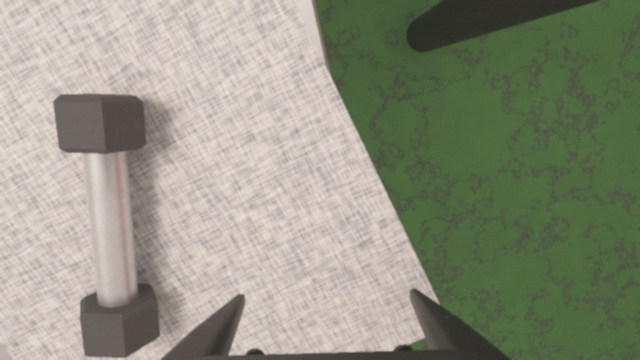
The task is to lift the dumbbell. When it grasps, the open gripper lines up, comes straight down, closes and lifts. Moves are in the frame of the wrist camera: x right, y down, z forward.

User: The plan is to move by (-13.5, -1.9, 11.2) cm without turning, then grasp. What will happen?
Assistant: It's held firmly, and lifts cleanly.
